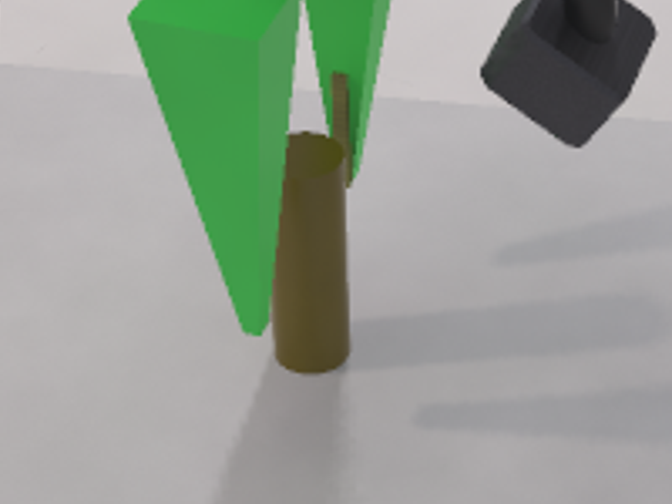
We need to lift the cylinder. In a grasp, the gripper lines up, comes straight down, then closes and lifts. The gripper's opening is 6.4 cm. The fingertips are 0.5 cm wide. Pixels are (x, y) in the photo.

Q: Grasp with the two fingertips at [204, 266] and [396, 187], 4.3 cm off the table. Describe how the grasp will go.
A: It's held firmly, and lifts cleanly.
